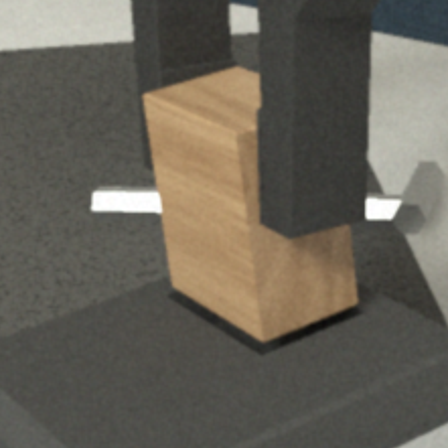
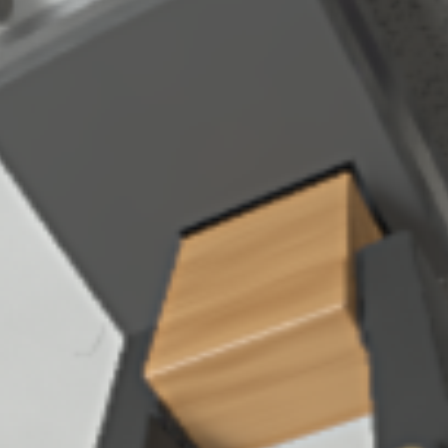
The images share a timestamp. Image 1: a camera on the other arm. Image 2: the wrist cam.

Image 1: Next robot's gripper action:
It's lined up and straight, so push it straight in.
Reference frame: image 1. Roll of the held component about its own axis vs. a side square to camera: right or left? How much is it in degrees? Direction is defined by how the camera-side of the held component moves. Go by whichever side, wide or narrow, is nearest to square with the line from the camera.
29° right
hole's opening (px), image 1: x=262, y=303
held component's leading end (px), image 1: x=262, y=296
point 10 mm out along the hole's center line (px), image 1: x=255, y=251
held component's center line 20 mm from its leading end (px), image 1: x=248, y=189
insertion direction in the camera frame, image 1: [0.10, 0.93, 0.36]
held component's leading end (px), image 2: x=290, y=251
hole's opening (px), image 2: x=291, y=245
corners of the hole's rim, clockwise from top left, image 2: x=177, y=231, x=352, y=159, x=404, y=260, x=237, y=323
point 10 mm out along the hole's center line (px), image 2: x=287, y=278
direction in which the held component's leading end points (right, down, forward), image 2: [0.05, -0.55, 0.83]
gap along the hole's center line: 1.4 mm
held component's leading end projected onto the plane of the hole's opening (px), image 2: x=290, y=246
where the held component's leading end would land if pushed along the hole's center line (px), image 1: x=263, y=303
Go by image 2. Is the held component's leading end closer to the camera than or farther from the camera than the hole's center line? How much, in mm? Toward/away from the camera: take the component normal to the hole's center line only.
0.2 mm farther
